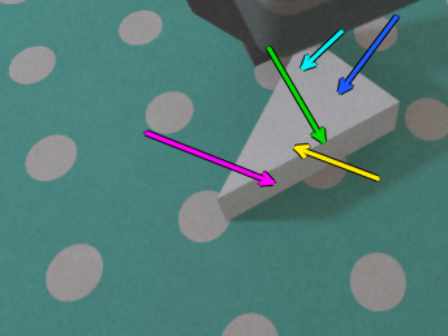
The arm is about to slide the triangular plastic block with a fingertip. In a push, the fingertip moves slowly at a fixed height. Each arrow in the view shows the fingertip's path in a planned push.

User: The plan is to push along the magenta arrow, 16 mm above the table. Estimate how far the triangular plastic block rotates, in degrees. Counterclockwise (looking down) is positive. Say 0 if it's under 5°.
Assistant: 32
